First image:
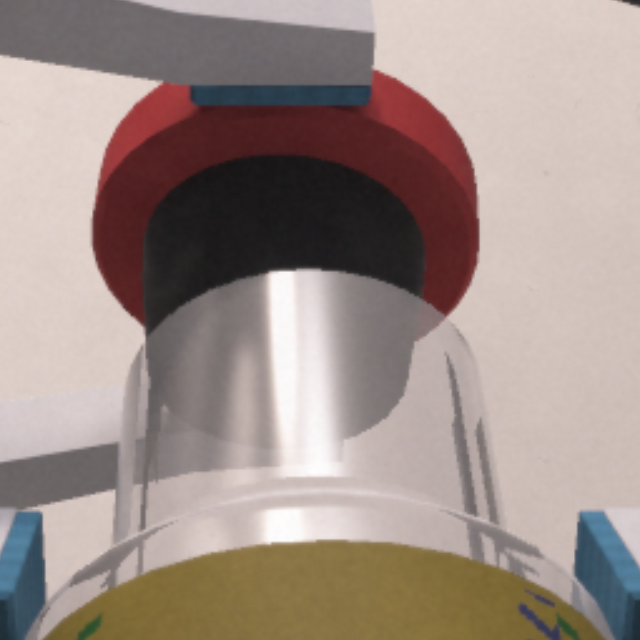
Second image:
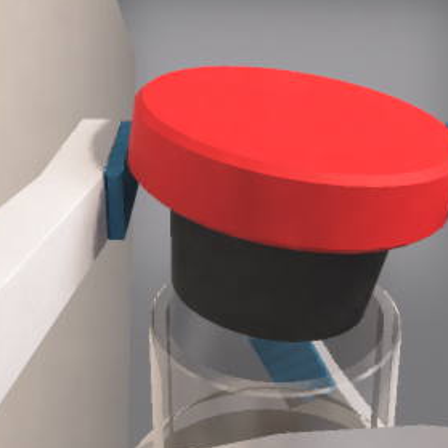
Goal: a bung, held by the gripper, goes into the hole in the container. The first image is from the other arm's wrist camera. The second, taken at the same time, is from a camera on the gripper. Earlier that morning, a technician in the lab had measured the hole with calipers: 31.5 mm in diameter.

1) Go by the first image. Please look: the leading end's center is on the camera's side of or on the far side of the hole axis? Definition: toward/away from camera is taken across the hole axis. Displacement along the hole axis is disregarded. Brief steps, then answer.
The first image: leading end at (276, 374), hole at (302, 407)
The second image: leading end at (268, 286), hole at (274, 312)
Let g be the gap along the axis, d the offset away from the first image's camera, and s the offset to the right in the first image
s ≈ -2.6 mm
In the first image it looks 3.6 mm out along the axis: 0.7 g - 0.71 d - 0.01 s = 3.6
In the second image it looks -0.9 mm across the axis (right is positive): -1.0 d + 0.01 s = -0.9
Solving: g = 6.0 mm, d = 0.9 mm
=> Far side
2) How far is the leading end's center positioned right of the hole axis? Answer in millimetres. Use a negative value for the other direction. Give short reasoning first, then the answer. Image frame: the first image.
Leading end at (276, 374), hole at (302, 407)
Gap along the axis ≈ 6.0 mm
Pushed straight in, it lands at (278, 414)
Its miss has a component of 25.1 px left
Scale that way ≈ 9.82 px/mm
Offset = 25.1 / 9.82 = 2.6 mm
=> -2.6
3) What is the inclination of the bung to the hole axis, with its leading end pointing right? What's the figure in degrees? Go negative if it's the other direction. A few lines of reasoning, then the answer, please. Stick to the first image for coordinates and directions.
Leading end at (276, 374)
20 mm back along its center line: (285, 235)
If it were straight, that would be at (273, 254)
The difference has a component of 12.0 px right
At about 8.76 px/mm, that's 12.0 / 8.76 = 1.4 mm
Its tail end leans asin(1.4 / 20) = 4° that way, so its leading end points left
=> -4
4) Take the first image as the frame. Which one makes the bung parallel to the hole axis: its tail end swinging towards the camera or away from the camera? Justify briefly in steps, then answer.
Leading end at (276, 374)
20 mm back along its center line: (285, 235)
If it were straight, that would be at (273, 254)
The difference has a component of 19.6 px towards the camera
At about 6.97 px/mm, that's 19.6 / 6.97 = 2.8 mm
Its tail end leans asin(2.8 / 20) = 8° that way, so its leading end points away from the camera
=> Away
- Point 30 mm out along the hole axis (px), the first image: (294, 225)
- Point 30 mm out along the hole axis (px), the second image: (278, 121)
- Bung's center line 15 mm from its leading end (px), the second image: (285, 188)
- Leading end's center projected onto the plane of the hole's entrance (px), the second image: (267, 322)
